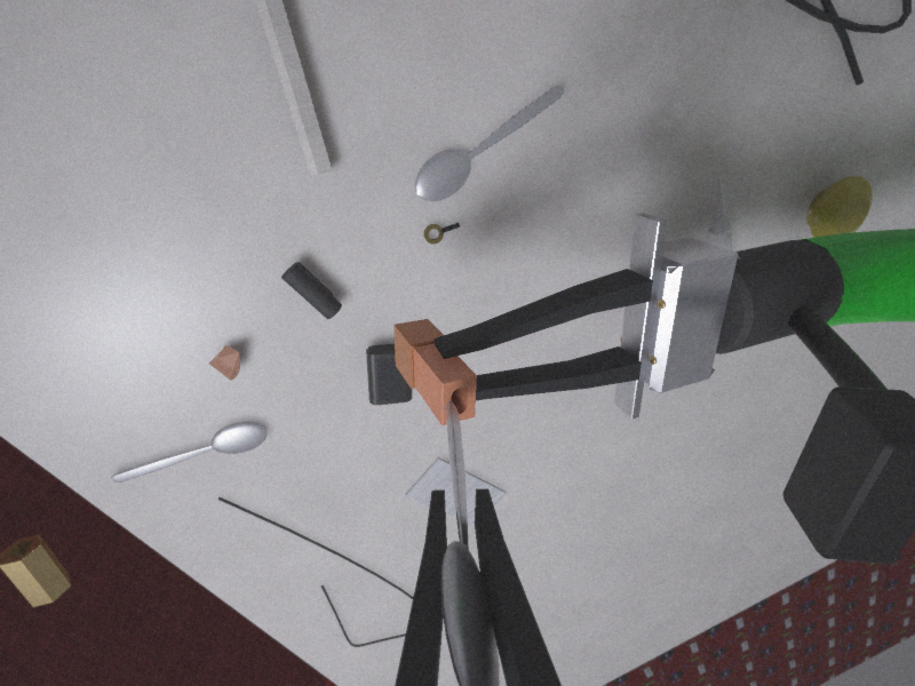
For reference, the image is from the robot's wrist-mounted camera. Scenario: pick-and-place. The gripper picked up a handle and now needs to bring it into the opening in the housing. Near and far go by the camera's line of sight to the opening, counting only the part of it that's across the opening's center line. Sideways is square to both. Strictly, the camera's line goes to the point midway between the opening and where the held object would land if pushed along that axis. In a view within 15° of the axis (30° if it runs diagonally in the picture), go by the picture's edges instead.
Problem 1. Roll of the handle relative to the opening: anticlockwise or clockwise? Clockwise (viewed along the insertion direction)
anticlockwise
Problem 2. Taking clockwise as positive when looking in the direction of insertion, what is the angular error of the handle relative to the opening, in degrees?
-29°
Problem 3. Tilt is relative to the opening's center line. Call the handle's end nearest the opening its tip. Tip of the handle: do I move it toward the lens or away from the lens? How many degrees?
Toward the lens, 13°
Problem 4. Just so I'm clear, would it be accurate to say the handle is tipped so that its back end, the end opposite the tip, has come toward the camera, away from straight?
Yes
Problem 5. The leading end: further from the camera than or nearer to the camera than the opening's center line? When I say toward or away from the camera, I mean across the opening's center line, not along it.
nearer
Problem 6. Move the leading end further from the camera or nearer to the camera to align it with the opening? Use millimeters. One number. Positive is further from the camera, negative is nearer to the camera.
2.3
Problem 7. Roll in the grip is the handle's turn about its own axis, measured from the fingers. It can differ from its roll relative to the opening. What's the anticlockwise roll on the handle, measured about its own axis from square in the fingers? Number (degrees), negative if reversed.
29
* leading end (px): (452, 405)
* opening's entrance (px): (459, 401)
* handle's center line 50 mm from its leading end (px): (459, 488)
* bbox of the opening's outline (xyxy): [451, 387, 467, 414]
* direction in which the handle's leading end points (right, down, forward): [-0.06, -0.43, 0.90]
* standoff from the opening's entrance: 1.5 mm
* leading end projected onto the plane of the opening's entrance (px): (450, 403)
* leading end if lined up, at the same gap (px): (461, 403)
